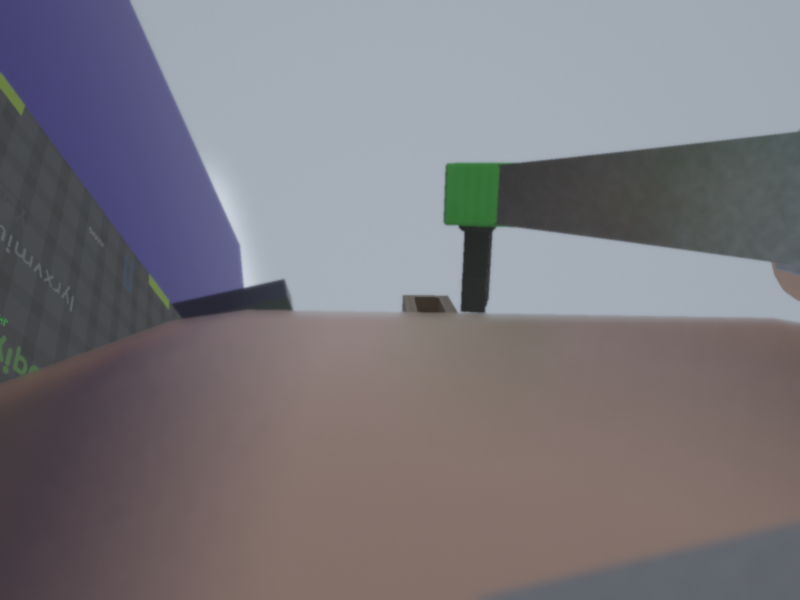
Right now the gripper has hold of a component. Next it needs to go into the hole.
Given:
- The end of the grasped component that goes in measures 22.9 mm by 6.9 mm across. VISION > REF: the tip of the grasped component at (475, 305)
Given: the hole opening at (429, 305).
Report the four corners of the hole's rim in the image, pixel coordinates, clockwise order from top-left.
(413, 296), (438, 297), (446, 314), (418, 314)

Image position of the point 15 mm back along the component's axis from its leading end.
(478, 255)

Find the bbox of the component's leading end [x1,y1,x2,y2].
[460, 298, 488, 313]

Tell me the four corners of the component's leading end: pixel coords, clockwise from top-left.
(467, 298), (488, 299), (485, 313), (460, 312)

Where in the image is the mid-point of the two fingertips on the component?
(457, 195)

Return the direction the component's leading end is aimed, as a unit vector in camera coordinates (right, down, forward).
[-0.02, 0.98, 0.21]

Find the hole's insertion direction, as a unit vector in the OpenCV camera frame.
[-0.02, 0.98, 0.21]

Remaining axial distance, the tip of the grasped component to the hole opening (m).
0.0001 m

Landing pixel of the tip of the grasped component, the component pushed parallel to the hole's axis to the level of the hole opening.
(475, 305)

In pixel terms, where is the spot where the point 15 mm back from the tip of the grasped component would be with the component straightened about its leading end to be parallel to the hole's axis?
(478, 255)

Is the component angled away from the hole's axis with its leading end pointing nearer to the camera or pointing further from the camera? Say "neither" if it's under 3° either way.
neither

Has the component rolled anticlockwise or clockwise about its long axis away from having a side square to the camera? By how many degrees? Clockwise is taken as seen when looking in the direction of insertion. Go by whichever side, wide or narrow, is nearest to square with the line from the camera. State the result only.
4° clockwise

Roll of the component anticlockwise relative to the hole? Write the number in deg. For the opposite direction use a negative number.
-14

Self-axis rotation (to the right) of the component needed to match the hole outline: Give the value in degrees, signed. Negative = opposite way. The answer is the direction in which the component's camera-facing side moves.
14

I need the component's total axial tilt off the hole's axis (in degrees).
0
